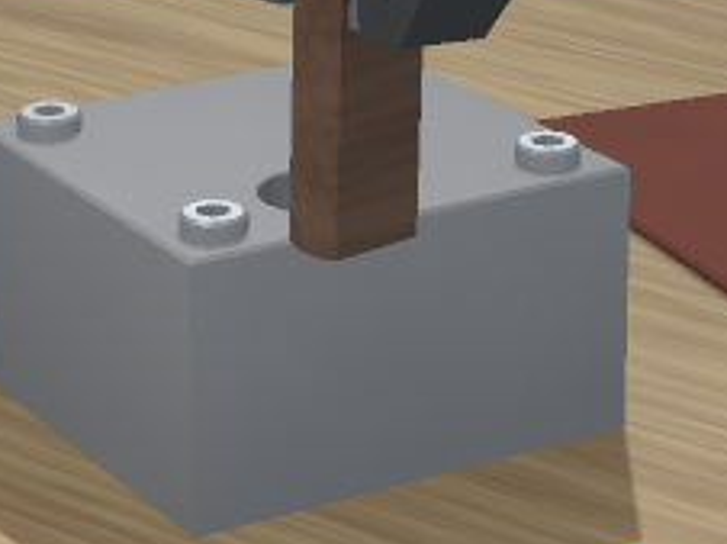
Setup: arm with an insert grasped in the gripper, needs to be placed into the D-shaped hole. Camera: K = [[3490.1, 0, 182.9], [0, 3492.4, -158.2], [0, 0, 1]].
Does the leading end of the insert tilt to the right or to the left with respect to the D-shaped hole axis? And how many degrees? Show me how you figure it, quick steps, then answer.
Leading end at [352, 236]
10 mm back along its center line: [355, 124]
If it were straight, that would be at [352, 122]
The difference has a component of 3.0 px to the right
At about 12.21 px/mm, that's 3.0 / 12.21 = 0.2 mm
Its top leans asin(0.2 / 10) = 1° that way, so its leading end points to the left
=> 1° left

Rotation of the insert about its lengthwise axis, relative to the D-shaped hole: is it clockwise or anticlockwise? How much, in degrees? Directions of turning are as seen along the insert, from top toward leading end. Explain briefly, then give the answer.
Across its leading end, its midline runs from [303, 252] to [401, 221]
Matched to the D-shaped hole, that would run from [298, 249] to [406, 224]
So it's rolled about 8° anticlockwise
=> 8° anticlockwise

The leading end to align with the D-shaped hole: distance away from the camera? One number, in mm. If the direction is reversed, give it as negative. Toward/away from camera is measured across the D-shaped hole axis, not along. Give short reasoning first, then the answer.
Leading end at [352, 236], D-shaped hole at [323, 190]
Gap along the axis ≈ 6.8 mm
Pushed straight in, it lands at [352, 313]
Its miss has a component of 122.4 px nearer to the camera
Scale that way ≈ 4.15 px/mm
Offset = 122.4 / 4.15 = 29.5 mm
=> 29.5
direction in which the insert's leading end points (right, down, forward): [-0.01, 0.96, 0.30]
